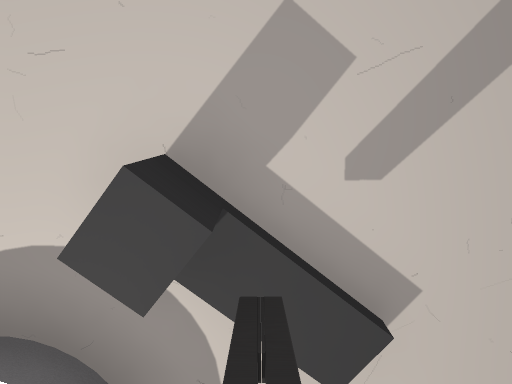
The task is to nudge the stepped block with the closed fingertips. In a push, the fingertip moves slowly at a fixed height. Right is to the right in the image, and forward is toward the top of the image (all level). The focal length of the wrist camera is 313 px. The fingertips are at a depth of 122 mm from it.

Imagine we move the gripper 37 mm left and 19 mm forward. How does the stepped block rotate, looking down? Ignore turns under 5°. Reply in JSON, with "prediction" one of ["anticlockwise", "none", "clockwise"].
{"prediction": "none"}
